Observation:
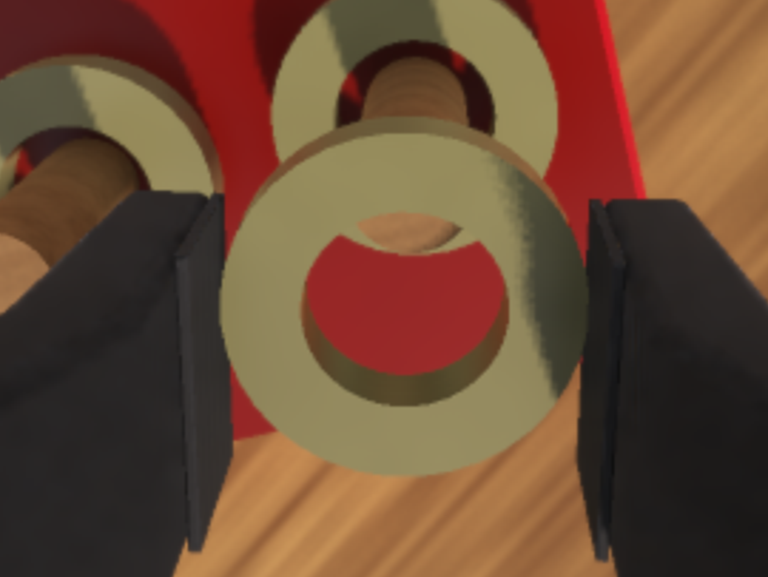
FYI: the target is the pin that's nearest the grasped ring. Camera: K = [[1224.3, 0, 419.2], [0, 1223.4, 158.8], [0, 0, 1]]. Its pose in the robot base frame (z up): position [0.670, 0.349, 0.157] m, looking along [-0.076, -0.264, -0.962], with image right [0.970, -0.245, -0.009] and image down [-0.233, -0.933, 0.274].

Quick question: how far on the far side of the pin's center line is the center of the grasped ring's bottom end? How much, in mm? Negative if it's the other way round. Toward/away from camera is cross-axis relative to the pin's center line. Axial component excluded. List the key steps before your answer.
Leading end at [405, 284], pin at [410, 192]
Gap along the axis ≈ 0.9 mm
Pushed straight on, it lands at [405, 280]
Its miss has a component of 87.9 px further from the camera
Scale that way ≈ 11.11 px/mm
Offset = 87.9 / 11.11 = 7.9 mm
Answer: +7.9
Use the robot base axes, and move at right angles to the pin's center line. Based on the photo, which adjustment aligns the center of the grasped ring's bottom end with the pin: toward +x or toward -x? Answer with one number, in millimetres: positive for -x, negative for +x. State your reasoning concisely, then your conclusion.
Move to the right ≈ 0.1 mm, along [0.95, -0.30, 0.00]
Move further from the camera ≈ -7.9 mm, along [-0.30, -0.95, 0.00]
x: 0.1 × 0.95 + -7.9 × -0.3 = 2.5 mm
Answer: -2.5
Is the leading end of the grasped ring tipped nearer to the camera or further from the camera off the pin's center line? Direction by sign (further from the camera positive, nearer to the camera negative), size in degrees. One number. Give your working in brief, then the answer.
If it were straight, the grasped ring would be seen about 22° from end-on
It's seen about 21° from end-on
Its rear end leans 22 - 21 = 1° nearer to the camera, so its leading end points further from the camera
Answer: +1
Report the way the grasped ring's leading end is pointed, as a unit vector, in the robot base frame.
[-0.02, 0.00, -1.00]
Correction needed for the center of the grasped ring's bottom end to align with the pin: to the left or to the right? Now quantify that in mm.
right, 0.1 mm
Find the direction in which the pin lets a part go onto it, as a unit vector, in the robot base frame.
[0.00, 0.00, -1.00]
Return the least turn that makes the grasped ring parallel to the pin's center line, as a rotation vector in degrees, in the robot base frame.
[0, -1, 0]
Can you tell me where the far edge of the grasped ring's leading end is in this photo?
[396, 441]
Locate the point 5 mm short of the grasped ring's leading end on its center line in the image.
[405, 306]
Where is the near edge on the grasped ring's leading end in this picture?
[414, 115]
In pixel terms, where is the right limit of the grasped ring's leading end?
[578, 292]
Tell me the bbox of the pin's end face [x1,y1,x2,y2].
[346, 130, 475, 252]
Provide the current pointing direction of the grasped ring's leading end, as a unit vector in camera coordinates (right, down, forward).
[-0.01, -0.27, 0.96]
